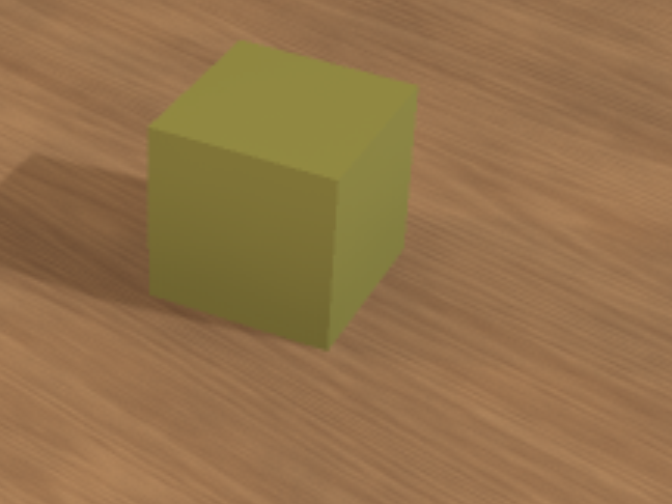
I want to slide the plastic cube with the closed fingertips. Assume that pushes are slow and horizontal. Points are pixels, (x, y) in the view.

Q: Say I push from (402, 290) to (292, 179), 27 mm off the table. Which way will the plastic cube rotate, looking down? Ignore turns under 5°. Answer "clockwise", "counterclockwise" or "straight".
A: clockwise
